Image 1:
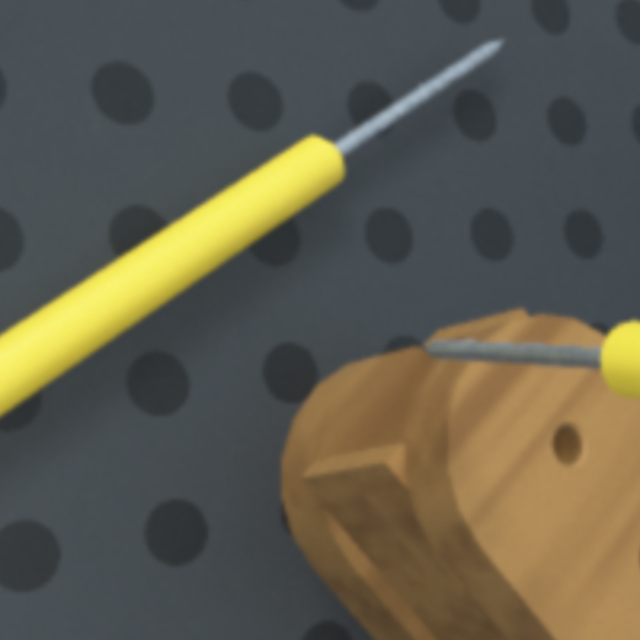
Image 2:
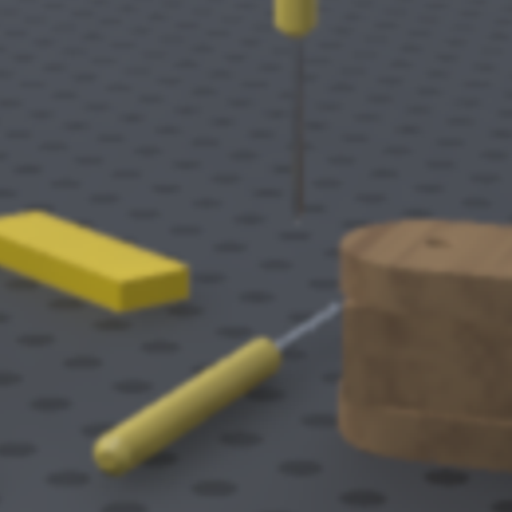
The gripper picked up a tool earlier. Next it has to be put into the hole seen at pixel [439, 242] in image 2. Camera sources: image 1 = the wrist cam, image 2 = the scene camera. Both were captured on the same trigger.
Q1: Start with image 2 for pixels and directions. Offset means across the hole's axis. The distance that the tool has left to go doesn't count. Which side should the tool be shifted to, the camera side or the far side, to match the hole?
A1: The far side, 3 mm.

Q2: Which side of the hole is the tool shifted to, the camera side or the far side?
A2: The camera side, 3 mm.

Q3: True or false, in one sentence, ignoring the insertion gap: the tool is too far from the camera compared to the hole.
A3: False, it is not too far from the camera.

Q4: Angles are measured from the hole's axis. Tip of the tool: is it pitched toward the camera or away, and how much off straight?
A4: Away, 13°

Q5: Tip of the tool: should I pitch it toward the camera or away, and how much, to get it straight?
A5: Toward, 13°

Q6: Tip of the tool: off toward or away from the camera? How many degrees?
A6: Away, 13°

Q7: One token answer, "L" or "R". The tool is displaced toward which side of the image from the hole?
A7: L

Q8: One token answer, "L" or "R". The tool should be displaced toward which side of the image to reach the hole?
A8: R

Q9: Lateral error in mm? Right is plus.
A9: -23 mm
